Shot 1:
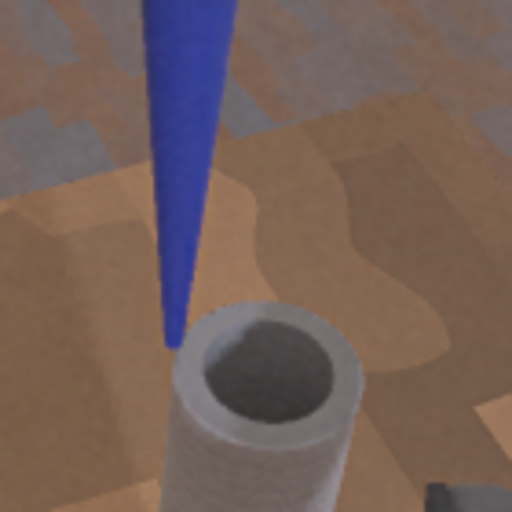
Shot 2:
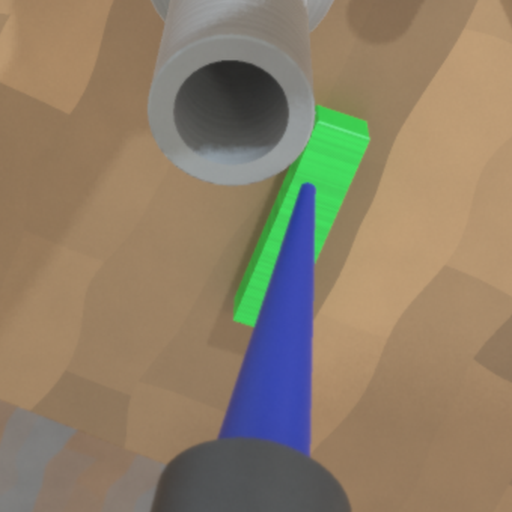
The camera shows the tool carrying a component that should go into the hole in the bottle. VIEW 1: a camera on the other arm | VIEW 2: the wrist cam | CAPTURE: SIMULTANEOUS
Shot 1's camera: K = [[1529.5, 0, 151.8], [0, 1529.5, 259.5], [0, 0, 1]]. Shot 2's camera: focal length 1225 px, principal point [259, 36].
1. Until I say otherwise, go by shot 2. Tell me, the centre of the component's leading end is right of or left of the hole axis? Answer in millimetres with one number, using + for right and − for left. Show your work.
Tip at [307, 189], hole at [231, 113]
Gap along the axis ≈ 8.2 mm
Pushed straight in, it lands at [306, 158]
Its miss has a component of 75.3 px right
Scale that way ≈ 7.64 px/mm
Offset = 75.3 / 7.64 = 9.9 mm
Answer: 9.9
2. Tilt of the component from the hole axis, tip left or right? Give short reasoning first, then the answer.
Tip at [307, 189]
30 mm back along its center line: [278, 361]
If it were straight, that would be at [315, 331]
The difference has a component of 36.7 px left
At about 9.64 px/mm, that's 36.7 / 9.64 = 3.8 mm
Its rear end leans asin(3.8 / 30) = 7° that way, so its tip points right
Answer: right
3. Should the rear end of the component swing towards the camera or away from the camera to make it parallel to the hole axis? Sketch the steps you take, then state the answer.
If it were straight, the component would be seen about 29° from end-on
It's seen about 37° from end-on
Its rear end leans 37 - 29 = 8° away from the camera, so its tip points towards the camera
Answer: towards
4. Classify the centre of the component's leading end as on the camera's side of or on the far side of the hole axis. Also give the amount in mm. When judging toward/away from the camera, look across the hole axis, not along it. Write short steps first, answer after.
Shot 2: tip at [307, 189], hole at [231, 113]
Shot 1: tip at [173, 343], hole at [268, 370]
Let g be the gap along the axis, d the offset away from shot 2's camera, and s the offset to the right in shot 2
s ≈ 9.9 mm
In shot 2 it looks 8.8 mm out along the axis: 0.43 g + 0.9 d - 0.06 s = 8.8
In shot 1 it looks 1.1 mm out along the axis: 0.63 g + 0.39 d - 0.67 s = 1.1
Solving: g = 8.3 mm, d = 6.5 mm
Answer: 6.5 mm to the far side
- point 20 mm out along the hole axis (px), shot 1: [288, 251]
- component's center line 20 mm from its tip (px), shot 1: [180, 190]
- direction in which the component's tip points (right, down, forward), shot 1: [-0.03, 0.80, 0.60]
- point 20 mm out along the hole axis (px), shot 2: [225, 188]
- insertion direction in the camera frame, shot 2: [0.01, -0.37, 0.93]
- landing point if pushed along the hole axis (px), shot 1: [169, 389]
